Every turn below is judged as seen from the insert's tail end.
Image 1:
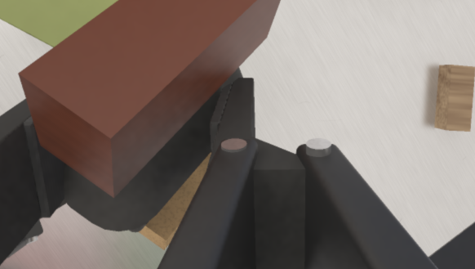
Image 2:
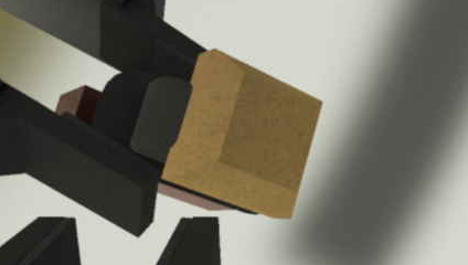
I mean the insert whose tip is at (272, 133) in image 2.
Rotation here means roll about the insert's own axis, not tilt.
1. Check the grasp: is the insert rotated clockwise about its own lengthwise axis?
Yes
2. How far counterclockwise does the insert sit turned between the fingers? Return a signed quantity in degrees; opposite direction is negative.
-31.6
